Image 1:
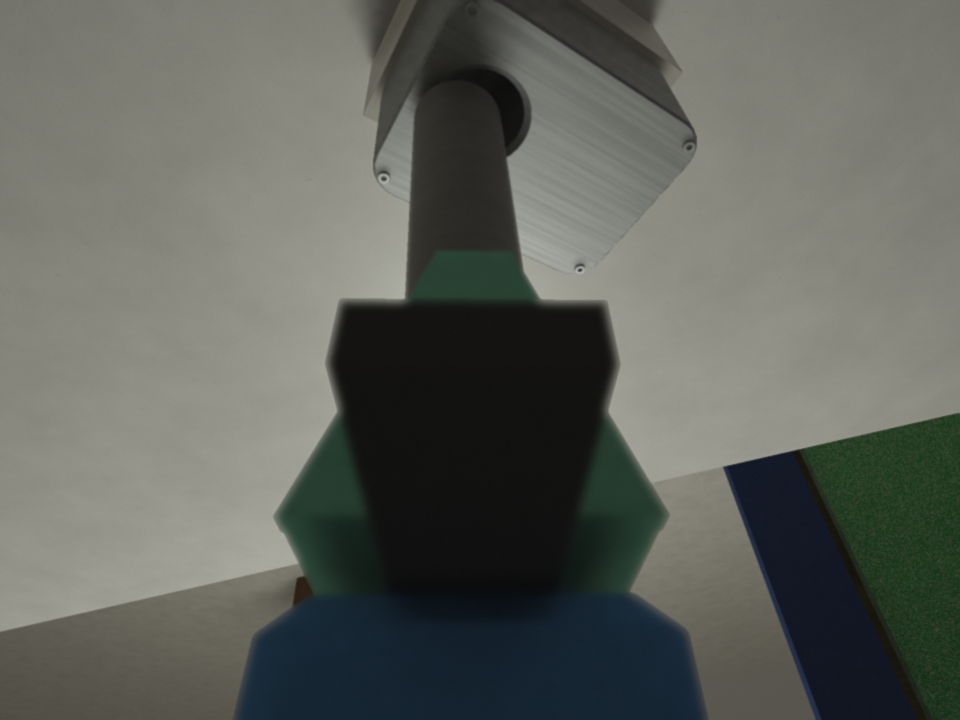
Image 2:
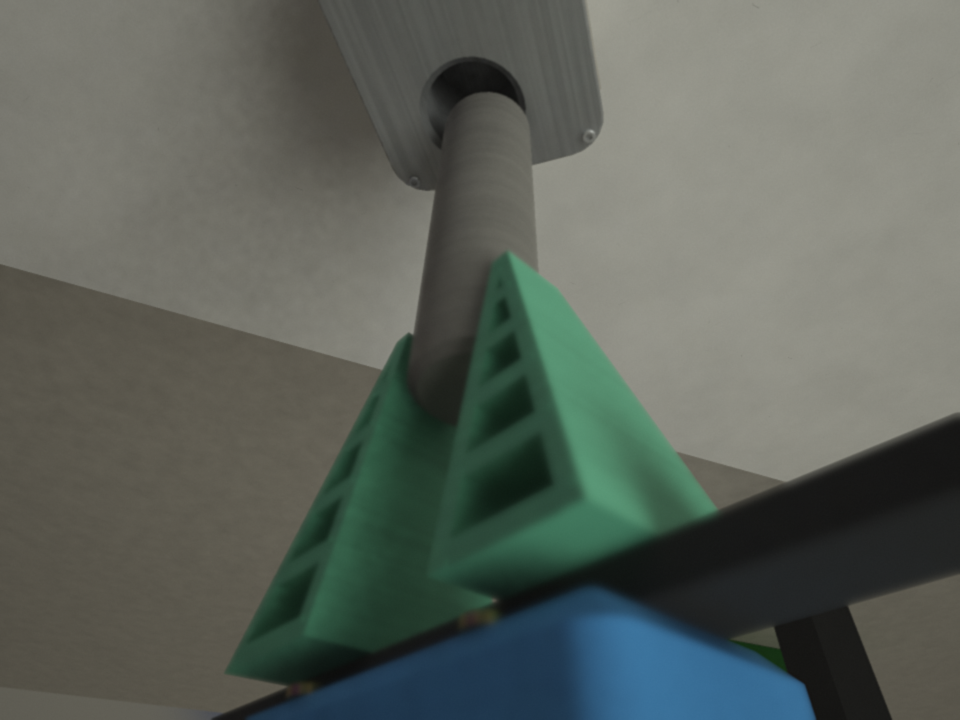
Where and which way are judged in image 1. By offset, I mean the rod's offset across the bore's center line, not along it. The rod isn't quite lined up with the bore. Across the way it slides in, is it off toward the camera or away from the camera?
toward
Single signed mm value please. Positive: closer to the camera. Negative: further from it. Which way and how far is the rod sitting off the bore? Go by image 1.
1.0
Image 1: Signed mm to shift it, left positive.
-6.5 mm
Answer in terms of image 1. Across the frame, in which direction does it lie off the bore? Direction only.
left
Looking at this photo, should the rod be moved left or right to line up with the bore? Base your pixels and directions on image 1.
It should be moved right.
